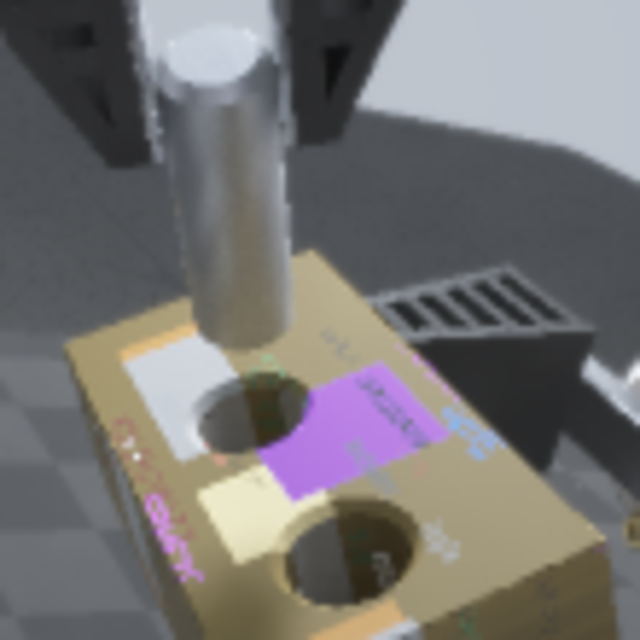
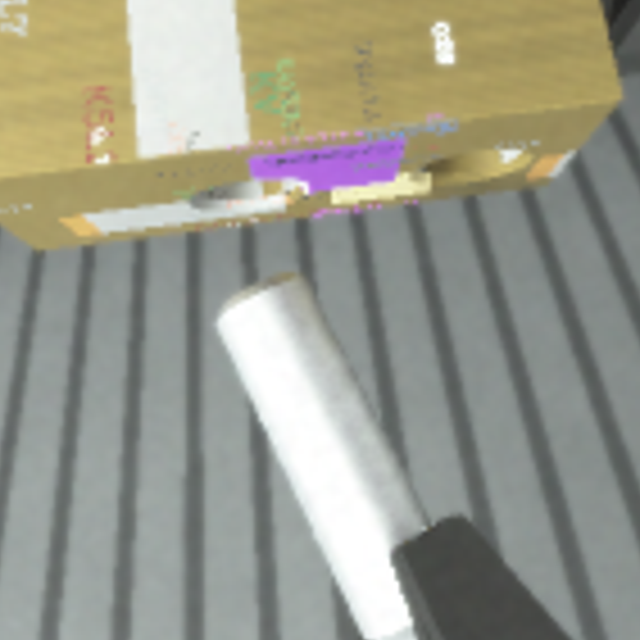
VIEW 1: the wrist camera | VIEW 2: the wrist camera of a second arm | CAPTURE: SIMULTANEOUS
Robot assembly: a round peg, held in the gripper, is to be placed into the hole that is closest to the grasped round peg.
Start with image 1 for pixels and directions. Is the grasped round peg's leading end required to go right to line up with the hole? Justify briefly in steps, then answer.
Leading end at (244, 318), hole at (249, 411)
Gap along the axis ≈ 10.0 mm
Pushed straight in, it lands at (265, 402)
Its miss has a component of 17.9 px right
Scale that way ≈ 10.01 px/mm
Offset = 17.9 / 10.01 = 1.8 mm
Answer: no

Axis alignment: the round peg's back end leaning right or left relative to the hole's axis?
right

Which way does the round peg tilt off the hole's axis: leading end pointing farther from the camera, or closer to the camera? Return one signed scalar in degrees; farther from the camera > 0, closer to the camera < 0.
19
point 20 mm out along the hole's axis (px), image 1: (205, 237)
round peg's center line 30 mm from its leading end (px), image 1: (215, 83)
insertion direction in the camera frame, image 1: [0.21, 0.90, 0.38]
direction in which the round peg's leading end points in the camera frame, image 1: [0.08, 0.75, 0.66]
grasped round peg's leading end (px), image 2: (256, 290)
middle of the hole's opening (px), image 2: (250, 196)
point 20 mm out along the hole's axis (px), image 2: (272, 395)
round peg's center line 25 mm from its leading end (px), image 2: (376, 535)
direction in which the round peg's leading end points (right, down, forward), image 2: [-0.45, -0.84, 0.31]
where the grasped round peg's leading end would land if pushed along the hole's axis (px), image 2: (245, 192)

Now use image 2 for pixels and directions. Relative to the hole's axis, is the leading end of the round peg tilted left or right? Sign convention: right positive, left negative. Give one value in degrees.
-20

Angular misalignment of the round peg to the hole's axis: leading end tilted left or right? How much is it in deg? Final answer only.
left, 20 deg
